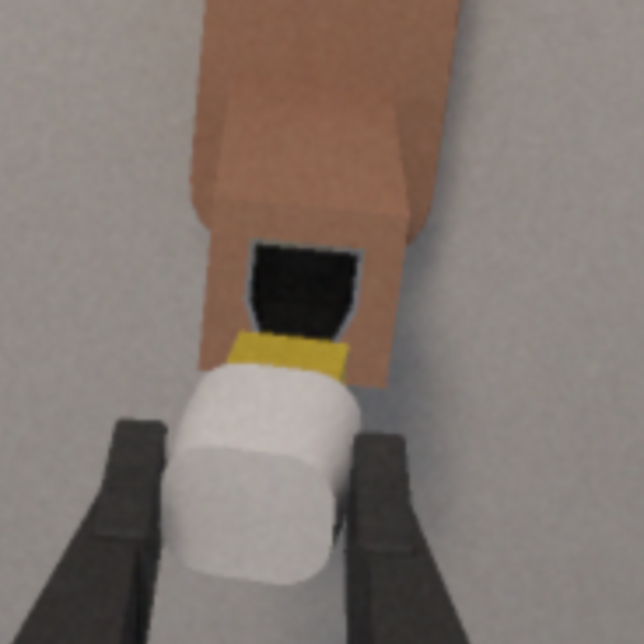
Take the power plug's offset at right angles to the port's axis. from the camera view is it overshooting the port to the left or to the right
to the left
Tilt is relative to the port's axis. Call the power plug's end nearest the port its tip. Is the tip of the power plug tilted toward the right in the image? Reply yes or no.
yes
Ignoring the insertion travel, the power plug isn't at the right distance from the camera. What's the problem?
It's too far from the camera.
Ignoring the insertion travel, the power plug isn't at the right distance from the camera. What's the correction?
Bring it closer to the camera.
